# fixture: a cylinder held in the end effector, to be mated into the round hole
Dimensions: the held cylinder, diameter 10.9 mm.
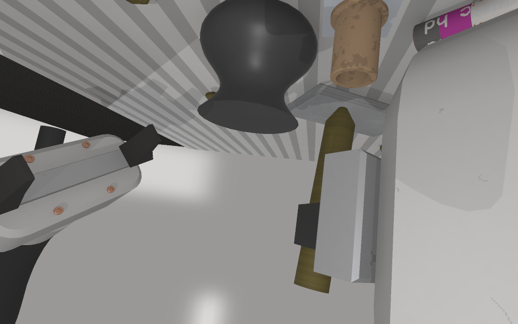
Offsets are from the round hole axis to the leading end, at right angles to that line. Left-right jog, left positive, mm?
-2.6 mm

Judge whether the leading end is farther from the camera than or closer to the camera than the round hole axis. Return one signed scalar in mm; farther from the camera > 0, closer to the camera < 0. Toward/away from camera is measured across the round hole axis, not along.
9.4

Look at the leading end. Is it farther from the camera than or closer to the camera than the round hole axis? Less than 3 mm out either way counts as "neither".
farther

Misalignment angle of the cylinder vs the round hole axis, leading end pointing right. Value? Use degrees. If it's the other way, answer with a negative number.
4

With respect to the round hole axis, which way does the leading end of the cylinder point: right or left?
right

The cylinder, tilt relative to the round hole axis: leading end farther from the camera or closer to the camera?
farther

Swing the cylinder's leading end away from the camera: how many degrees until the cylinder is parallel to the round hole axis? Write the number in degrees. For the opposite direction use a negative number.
-11

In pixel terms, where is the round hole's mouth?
(353, 78)

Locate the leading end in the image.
(342, 109)

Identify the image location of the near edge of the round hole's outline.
(354, 70)

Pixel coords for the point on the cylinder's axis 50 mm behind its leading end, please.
(319, 241)

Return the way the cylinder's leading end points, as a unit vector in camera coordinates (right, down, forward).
[0.24, -0.92, 0.30]

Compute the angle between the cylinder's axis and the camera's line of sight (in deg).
59°

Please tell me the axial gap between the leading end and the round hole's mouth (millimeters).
7.8 mm

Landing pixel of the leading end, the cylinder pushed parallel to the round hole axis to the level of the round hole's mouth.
(344, 90)

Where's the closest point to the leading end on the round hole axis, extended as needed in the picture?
(351, 99)

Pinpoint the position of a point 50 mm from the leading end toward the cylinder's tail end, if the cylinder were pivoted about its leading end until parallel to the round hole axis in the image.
(330, 243)

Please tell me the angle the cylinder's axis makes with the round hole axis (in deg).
11°
